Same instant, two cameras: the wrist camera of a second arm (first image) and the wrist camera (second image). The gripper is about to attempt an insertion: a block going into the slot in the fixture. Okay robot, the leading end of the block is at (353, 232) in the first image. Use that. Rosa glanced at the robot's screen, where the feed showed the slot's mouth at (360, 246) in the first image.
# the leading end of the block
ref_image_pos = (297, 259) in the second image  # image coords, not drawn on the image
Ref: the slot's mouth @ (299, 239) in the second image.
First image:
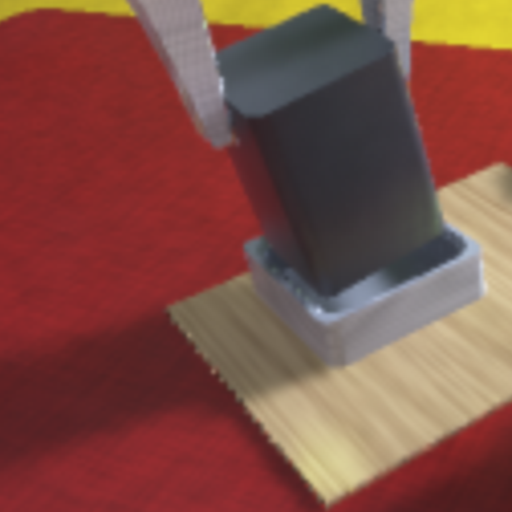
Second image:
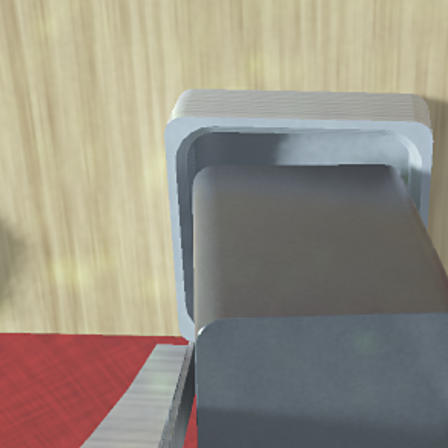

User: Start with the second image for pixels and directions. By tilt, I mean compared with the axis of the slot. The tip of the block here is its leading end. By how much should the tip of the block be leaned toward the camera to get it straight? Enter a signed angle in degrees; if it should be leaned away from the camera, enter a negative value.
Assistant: 1.9°

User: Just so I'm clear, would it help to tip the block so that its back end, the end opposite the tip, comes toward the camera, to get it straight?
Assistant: No

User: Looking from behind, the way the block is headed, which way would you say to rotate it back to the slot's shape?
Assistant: Counterclockwise.

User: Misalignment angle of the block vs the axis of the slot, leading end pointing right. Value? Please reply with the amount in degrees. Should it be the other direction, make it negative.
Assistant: -8.3

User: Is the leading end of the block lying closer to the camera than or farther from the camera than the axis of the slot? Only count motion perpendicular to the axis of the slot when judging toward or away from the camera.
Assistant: farther

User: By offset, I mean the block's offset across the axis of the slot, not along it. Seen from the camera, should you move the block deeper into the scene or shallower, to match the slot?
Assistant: Shallower
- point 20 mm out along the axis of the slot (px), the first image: (348, 186)
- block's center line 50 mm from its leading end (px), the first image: (300, 81)
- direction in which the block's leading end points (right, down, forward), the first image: [0.19, 0.73, 0.66]
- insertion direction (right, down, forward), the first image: [0.08, 0.81, 0.59]
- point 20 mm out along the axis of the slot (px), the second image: (293, 288)
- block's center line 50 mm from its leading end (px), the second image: (326, 402)
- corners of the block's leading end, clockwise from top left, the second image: (192, 165), (405, 163), (390, 342), (196, 348)
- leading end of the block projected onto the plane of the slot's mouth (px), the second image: (298, 250)
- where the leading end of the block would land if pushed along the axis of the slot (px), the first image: (355, 242)

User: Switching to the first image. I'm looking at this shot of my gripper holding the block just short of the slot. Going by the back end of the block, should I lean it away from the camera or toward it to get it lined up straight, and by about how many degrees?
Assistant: Away from the camera, 4.5°
